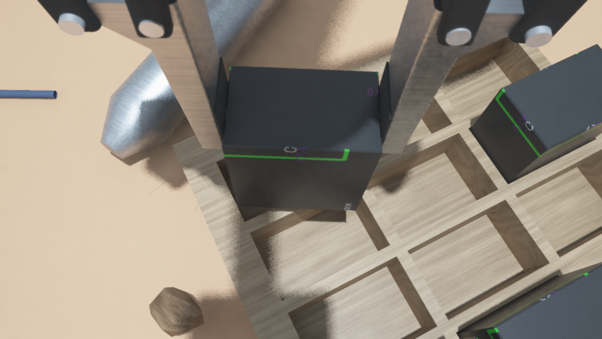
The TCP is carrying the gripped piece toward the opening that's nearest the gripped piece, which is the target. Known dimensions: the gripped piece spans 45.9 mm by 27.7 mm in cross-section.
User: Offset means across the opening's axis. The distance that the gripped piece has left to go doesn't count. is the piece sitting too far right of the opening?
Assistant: yes
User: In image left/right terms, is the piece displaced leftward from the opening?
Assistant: No
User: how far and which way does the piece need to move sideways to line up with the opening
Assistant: 6.5 mm left
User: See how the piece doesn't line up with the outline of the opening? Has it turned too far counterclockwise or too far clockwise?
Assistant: clockwise
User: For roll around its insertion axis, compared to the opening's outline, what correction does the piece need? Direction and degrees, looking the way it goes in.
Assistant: Counterclockwise 28°
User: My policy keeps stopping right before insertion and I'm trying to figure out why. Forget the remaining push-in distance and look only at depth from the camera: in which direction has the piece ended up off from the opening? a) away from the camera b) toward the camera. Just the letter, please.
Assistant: b
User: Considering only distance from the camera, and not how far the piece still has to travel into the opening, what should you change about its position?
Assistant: Move it farther from the camera
